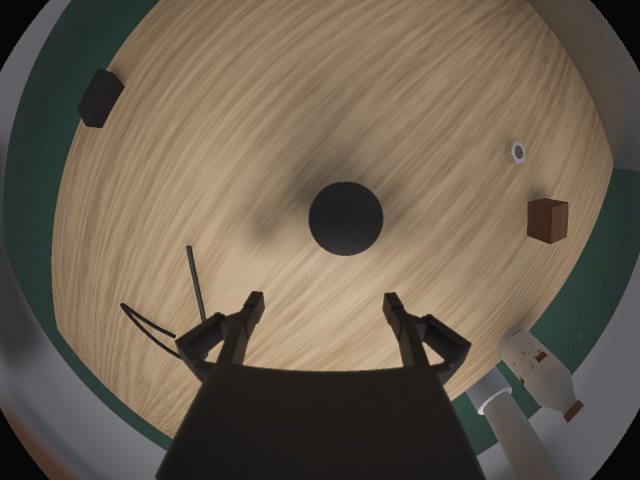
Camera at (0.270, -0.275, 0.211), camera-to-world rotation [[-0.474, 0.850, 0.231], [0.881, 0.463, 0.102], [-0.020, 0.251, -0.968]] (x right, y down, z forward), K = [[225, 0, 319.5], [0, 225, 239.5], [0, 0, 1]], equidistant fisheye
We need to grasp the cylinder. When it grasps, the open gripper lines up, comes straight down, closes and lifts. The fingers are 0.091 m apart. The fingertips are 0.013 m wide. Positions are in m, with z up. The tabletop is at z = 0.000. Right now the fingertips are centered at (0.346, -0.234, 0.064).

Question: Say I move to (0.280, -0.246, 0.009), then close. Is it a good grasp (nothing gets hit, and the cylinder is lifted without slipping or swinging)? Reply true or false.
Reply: true

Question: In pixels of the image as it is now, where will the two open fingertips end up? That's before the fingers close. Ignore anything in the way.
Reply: (297, 208) and (395, 209)
